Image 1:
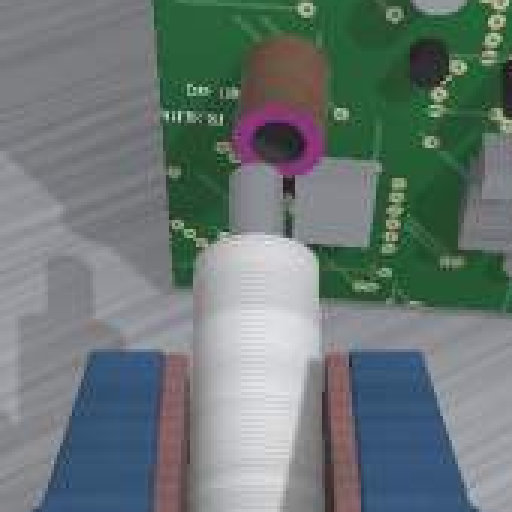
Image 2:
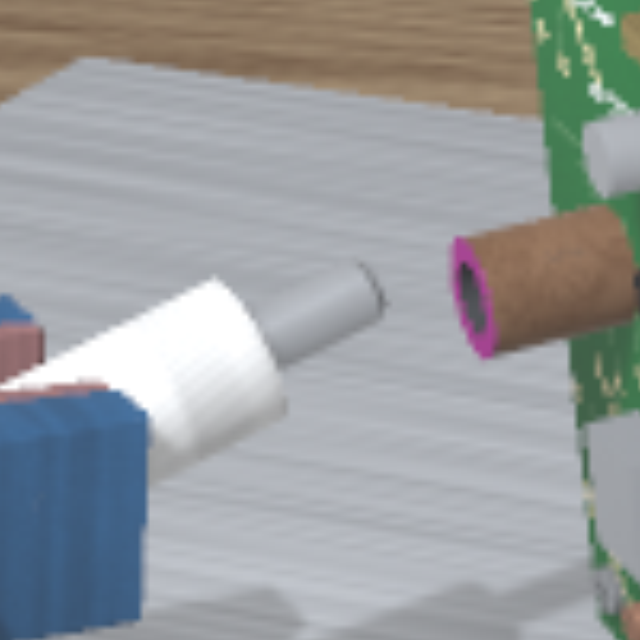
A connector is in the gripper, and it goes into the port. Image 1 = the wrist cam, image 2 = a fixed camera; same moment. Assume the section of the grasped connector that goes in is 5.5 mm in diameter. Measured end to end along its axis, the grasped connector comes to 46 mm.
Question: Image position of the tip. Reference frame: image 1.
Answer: (256, 172)
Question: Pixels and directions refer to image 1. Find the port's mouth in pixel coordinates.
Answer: (278, 143)
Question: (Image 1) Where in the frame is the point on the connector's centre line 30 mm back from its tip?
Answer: (256, 448)
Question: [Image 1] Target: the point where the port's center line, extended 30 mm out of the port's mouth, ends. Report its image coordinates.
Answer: (251, 365)
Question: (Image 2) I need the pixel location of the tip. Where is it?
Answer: (373, 285)
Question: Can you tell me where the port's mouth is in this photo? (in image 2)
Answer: (472, 298)
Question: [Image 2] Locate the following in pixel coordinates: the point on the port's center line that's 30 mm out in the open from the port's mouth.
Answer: (96, 391)
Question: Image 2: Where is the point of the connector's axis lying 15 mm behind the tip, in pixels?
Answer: (201, 373)
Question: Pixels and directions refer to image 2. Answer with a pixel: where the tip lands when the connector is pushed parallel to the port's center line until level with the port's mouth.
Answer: (461, 263)
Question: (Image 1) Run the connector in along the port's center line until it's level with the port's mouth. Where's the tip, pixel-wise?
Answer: (262, 124)
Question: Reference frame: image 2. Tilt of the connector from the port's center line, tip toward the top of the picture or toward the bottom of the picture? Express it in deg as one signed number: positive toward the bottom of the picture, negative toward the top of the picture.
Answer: -13
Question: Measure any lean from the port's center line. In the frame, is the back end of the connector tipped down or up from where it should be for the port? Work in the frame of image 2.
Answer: down
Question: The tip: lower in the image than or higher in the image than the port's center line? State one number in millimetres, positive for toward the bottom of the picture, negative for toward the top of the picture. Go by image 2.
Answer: -2.9
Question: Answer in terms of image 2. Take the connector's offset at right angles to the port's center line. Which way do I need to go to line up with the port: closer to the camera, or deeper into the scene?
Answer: Closer to the camera.
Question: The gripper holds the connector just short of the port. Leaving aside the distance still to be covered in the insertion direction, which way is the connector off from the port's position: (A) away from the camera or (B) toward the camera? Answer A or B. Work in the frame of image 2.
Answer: A
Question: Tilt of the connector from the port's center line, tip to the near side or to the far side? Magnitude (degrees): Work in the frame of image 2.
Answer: 0°
